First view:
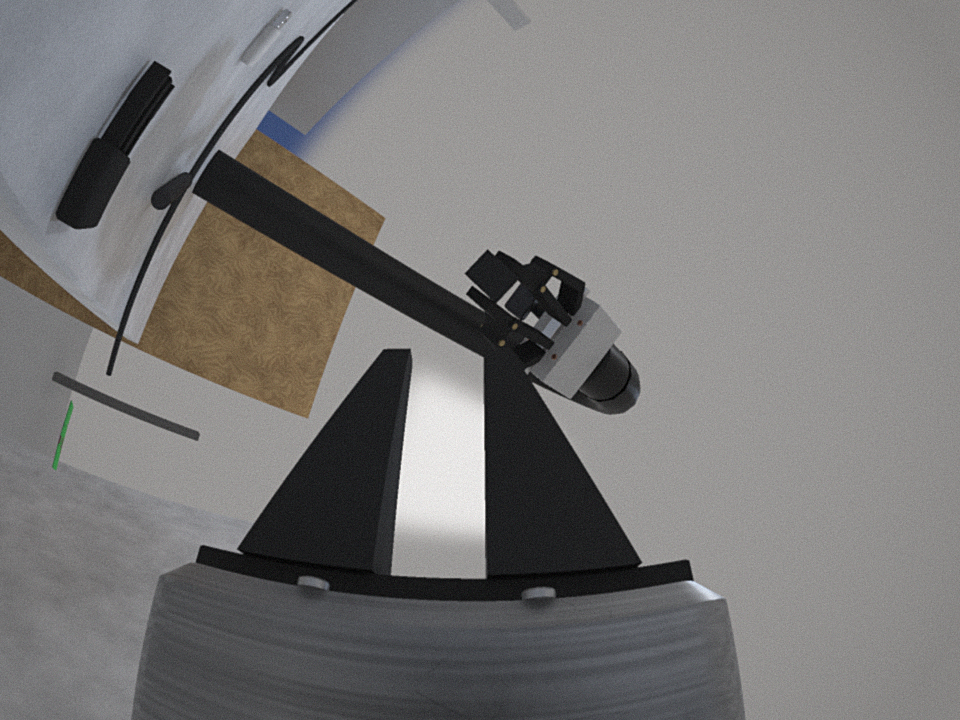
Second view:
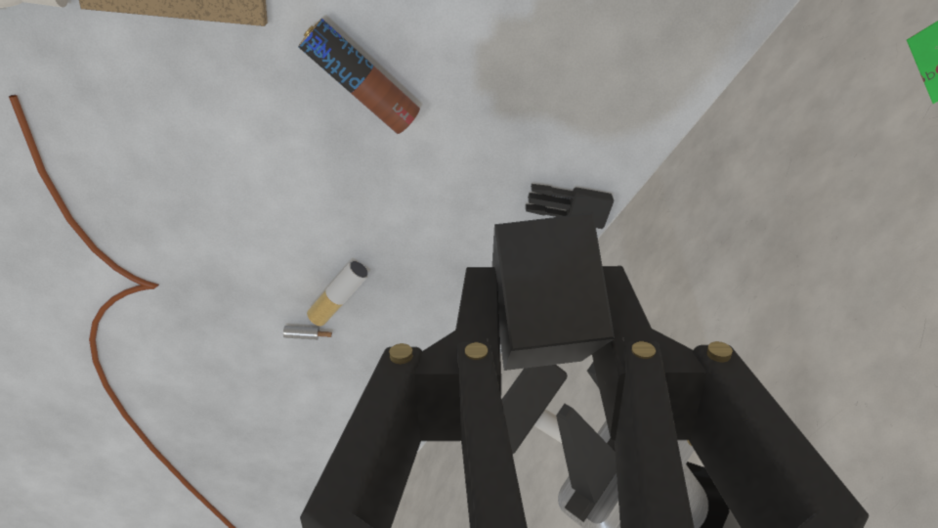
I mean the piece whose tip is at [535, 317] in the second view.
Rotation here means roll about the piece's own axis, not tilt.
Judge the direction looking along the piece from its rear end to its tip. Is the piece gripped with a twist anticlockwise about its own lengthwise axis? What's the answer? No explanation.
Yes
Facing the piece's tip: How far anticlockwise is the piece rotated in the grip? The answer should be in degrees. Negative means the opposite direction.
-6
